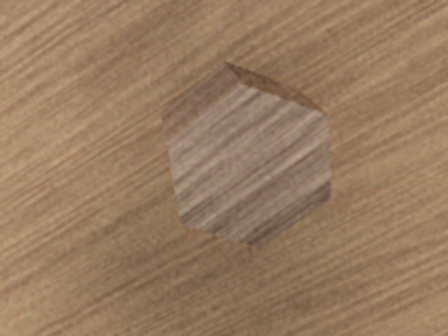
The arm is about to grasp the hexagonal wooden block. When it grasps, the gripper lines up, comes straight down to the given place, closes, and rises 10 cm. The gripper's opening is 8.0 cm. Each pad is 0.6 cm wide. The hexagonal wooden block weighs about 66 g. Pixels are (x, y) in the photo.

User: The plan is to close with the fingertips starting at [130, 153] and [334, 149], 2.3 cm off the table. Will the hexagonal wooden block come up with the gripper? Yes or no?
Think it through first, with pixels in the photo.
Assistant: Way in: clear.
The fingers overlap it by 1.6 cm from their tips.
Width at the pads: 5.9 cm
Once gripped, the pads press on it about 10° from head-on.
Weight: about 66 g
Center of mass: [241, 153], 0.3 cm horizontally from the middle of where it's gripped
The pads can hold that.
Answer: Yes
